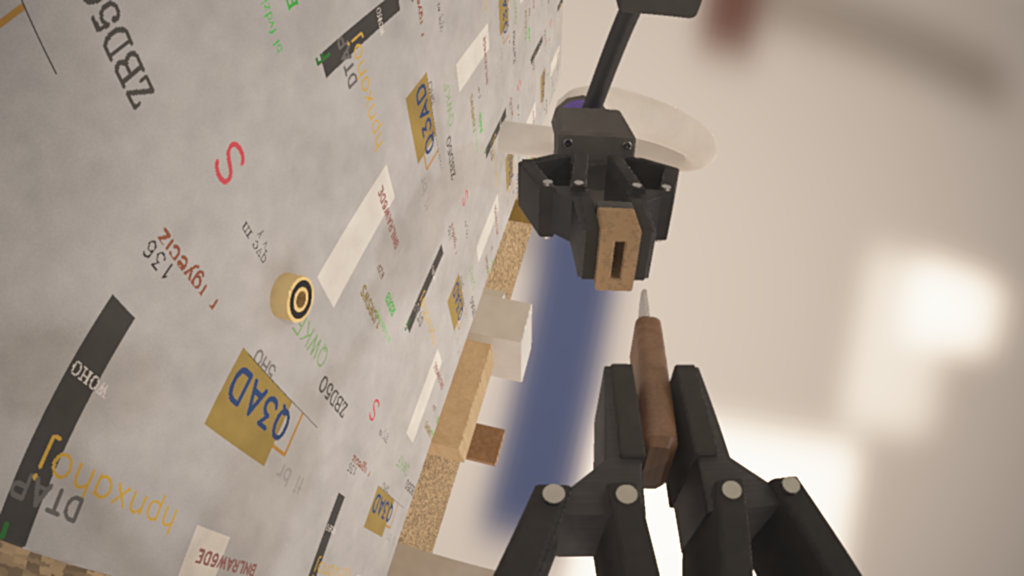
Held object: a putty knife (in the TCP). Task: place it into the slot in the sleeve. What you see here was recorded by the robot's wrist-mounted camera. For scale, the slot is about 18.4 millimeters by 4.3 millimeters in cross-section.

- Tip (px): [640, 297]
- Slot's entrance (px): [617, 261]
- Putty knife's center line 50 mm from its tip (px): [647, 371]
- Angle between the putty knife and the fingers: 12 deg

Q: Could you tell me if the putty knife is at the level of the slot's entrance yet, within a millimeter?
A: No
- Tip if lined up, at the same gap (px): [623, 287]
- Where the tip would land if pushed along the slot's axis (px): [634, 270]

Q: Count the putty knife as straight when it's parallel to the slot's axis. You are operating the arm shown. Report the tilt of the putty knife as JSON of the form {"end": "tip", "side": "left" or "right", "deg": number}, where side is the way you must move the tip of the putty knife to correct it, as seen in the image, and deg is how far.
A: {"end": "tip", "side": "left", "deg": 4}

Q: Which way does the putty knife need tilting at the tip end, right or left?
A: Left

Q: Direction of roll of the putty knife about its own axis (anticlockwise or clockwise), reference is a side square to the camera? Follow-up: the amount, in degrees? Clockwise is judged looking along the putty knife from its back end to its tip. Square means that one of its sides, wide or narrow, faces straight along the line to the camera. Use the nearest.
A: Clockwise, 13 deg

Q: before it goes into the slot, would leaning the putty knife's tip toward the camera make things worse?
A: no

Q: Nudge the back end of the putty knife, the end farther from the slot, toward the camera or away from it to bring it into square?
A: Away from it

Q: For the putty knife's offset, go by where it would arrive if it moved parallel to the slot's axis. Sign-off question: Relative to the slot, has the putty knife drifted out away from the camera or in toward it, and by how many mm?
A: Out away from the camera, 6.8 mm

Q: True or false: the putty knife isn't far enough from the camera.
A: False
